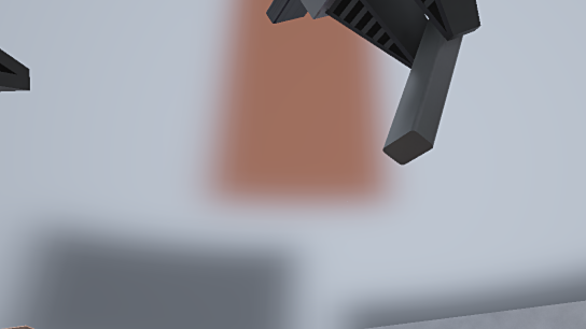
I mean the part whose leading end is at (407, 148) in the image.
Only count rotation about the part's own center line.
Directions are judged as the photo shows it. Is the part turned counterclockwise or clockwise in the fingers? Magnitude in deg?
5° clockwise
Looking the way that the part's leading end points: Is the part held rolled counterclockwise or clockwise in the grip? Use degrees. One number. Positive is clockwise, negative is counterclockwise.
-5
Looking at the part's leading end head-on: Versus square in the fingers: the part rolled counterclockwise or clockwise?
clockwise
